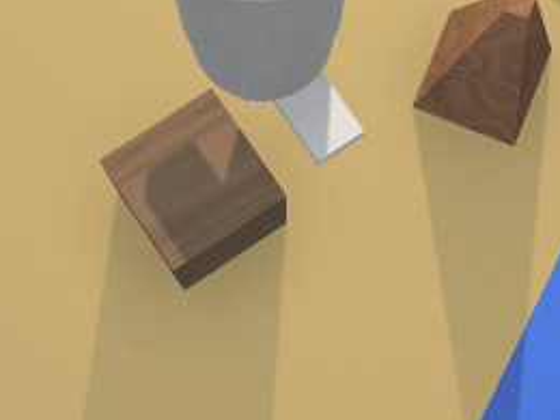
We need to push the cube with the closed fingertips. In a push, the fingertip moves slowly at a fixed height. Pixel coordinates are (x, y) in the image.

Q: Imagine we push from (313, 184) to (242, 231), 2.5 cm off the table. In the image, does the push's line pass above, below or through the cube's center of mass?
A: Below it

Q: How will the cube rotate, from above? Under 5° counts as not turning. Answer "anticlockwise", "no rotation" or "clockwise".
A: clockwise
